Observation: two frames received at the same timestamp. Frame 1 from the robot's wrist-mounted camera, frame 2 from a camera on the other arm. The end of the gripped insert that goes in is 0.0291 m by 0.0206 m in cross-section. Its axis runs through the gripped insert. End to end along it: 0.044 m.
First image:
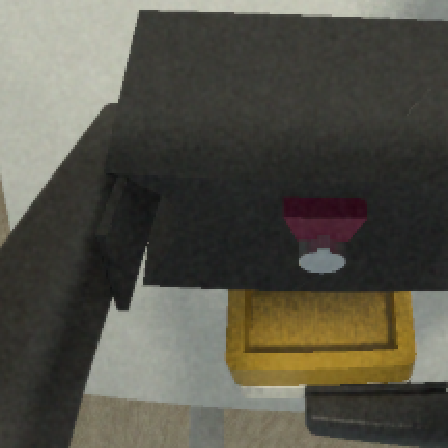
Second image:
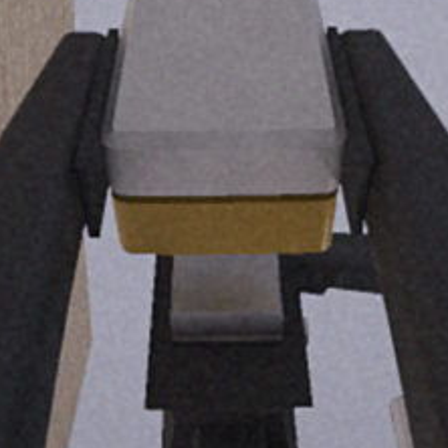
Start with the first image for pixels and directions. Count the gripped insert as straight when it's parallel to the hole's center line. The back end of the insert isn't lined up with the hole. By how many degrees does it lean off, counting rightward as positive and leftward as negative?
+5°

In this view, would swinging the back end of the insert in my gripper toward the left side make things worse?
No

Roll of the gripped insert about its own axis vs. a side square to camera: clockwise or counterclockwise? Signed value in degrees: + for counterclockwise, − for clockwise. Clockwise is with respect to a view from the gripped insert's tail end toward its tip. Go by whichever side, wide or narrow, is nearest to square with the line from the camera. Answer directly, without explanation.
5

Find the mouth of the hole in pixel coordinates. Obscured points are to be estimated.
(319, 301)

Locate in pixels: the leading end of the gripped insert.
(313, 242)

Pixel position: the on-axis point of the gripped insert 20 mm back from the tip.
(318, 185)

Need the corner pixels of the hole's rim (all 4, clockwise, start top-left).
(246, 254), (390, 250), (398, 349), (243, 353)

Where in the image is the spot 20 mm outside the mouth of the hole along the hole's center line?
(315, 260)

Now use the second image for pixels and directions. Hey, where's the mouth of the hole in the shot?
(224, 159)

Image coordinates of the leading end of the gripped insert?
(225, 256)

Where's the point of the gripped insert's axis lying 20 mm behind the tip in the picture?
(226, 316)

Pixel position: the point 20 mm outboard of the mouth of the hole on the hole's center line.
(225, 233)

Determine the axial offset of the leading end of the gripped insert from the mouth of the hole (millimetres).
27.4

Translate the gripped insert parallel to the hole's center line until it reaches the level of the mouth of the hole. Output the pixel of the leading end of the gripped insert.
(224, 159)

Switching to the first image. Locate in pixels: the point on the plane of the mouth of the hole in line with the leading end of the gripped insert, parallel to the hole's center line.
(319, 301)
